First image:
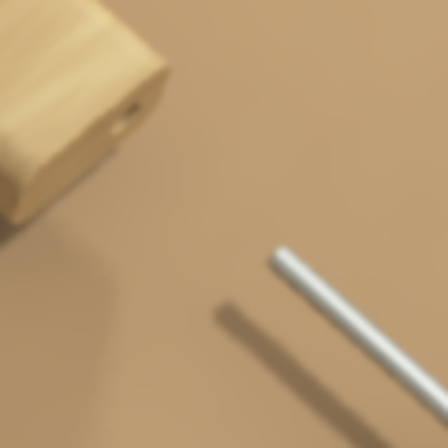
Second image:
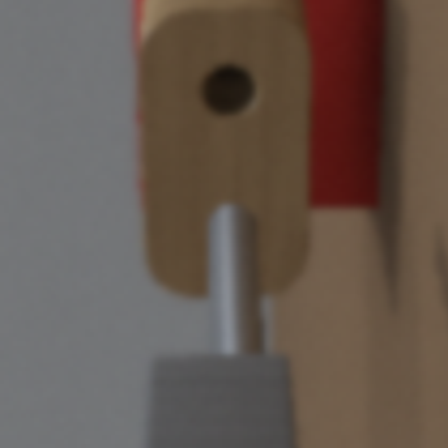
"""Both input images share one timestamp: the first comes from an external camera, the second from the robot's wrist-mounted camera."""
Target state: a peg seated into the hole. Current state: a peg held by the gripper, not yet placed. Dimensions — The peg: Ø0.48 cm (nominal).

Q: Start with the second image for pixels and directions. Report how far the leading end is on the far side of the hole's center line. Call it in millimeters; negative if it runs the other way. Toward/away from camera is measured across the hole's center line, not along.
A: 0
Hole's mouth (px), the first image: [126, 118]
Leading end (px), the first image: [274, 254]
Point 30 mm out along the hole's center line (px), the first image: [255, 234]
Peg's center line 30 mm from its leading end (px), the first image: [410, 375]
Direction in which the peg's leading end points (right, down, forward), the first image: [-0.67, -0.64, 0.38]
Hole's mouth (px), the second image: [229, 91]
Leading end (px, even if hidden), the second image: [233, 224]
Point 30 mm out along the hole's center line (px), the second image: [232, 200]
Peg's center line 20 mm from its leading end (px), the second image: [236, 320]
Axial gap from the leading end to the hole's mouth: 35 mm
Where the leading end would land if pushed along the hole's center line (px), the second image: [229, 95]
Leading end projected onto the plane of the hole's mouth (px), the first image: [124, 119]
